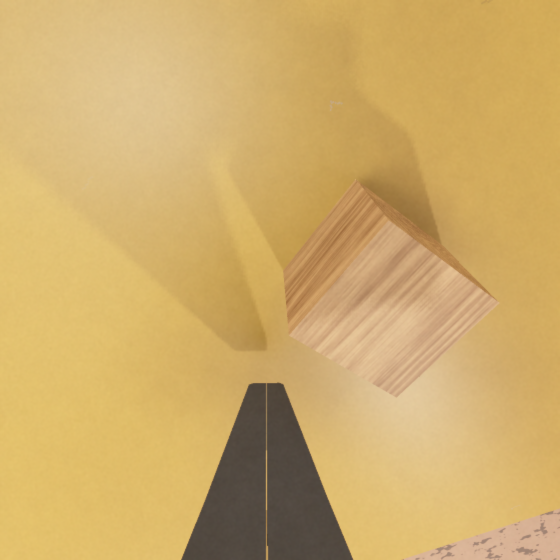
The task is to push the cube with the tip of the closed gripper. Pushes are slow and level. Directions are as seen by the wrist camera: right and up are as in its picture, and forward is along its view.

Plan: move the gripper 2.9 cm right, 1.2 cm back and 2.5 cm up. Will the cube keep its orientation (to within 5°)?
No

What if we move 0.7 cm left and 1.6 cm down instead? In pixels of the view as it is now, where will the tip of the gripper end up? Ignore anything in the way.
(245, 437)

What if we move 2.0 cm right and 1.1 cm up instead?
(329, 351)

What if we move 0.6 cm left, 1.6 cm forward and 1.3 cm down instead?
(251, 412)

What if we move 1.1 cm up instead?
(266, 352)
